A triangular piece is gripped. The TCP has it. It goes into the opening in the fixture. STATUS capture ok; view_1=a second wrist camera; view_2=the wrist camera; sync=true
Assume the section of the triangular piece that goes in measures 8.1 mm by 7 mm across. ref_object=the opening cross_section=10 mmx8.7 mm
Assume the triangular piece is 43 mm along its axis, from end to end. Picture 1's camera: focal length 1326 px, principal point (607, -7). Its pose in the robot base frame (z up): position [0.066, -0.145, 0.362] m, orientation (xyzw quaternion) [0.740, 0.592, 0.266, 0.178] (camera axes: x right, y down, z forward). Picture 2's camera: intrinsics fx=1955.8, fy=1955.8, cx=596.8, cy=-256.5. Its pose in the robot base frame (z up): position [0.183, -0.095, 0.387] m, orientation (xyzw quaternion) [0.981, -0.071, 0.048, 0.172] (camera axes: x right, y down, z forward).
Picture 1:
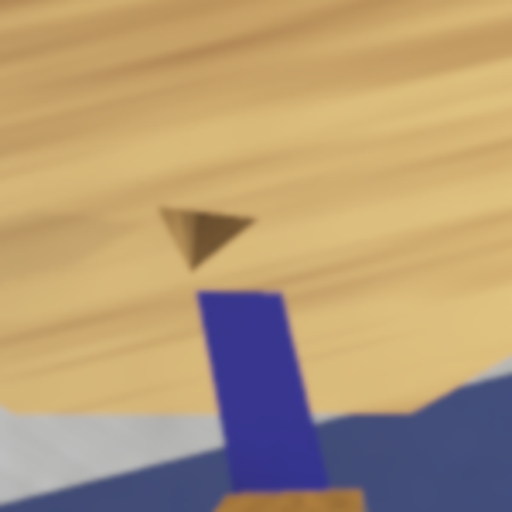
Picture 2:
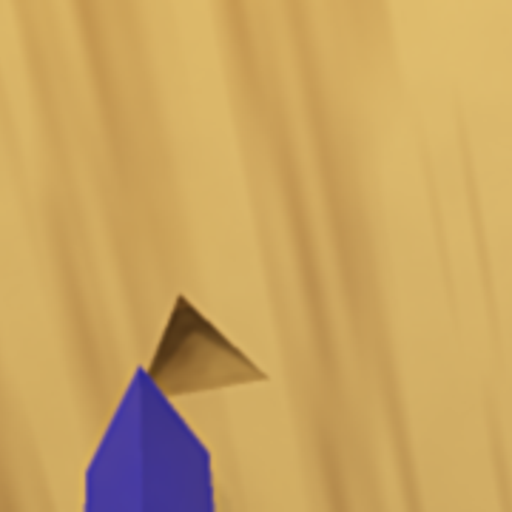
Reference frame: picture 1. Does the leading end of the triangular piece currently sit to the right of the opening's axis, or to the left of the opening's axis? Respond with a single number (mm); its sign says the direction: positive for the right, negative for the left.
3.0
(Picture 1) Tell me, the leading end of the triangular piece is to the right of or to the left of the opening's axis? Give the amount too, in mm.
Right, 3.0 mm
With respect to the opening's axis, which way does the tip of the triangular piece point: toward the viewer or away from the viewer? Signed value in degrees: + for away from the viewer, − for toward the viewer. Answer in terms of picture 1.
-4
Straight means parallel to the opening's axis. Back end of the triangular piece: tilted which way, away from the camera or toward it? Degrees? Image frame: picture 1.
Away from the camera, 4°
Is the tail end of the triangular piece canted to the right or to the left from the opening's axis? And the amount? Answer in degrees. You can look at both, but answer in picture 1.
Right, 12°
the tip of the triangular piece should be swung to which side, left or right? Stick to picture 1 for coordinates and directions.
right
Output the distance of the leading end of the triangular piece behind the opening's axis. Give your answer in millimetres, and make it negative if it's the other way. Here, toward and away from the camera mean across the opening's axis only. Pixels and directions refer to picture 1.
-3.0
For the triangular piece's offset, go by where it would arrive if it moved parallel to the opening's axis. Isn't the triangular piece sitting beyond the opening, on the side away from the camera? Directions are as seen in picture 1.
No
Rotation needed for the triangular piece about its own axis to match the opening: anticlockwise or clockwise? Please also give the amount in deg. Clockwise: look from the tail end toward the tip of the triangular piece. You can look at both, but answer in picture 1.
Anticlockwise, 6°
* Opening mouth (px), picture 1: (202, 232)
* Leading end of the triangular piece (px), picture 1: (230, 303)
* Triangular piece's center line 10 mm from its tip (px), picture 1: (249, 395)
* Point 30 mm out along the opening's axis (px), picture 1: (179, 499)
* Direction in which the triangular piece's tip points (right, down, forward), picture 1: [-0.36, -0.64, 0.68]
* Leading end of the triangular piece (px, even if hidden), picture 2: (145, 425)
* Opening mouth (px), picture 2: (194, 358)
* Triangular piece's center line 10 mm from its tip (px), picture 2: (147, 503)
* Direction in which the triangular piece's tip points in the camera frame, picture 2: [-0.23, -0.15, 0.96]
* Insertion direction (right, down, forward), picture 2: [-0.12, -0.33, 0.94]
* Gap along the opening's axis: 11.8 mm
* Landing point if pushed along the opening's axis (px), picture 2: (160, 318)
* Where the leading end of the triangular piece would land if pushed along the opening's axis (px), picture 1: (235, 211)
